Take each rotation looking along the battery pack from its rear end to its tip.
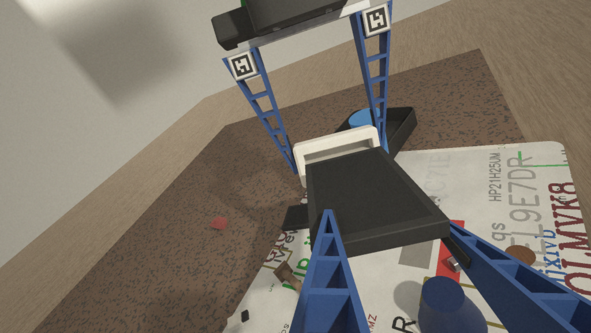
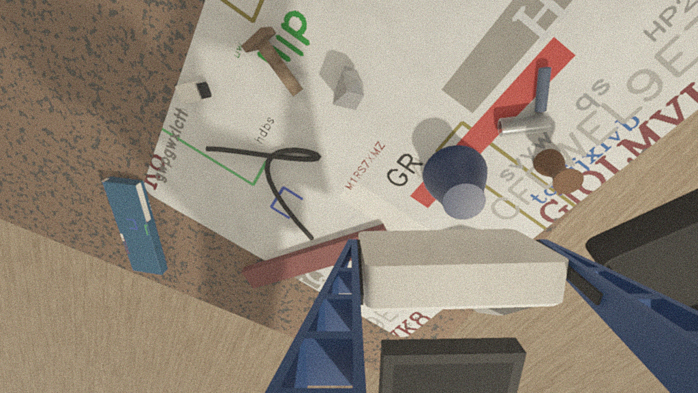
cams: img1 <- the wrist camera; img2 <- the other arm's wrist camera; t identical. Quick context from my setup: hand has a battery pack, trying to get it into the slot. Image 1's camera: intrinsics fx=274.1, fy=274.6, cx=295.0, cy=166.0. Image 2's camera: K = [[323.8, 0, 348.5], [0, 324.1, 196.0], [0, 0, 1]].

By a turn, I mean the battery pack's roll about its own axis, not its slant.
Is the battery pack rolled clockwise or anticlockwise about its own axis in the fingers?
anticlockwise
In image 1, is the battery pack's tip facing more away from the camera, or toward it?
away
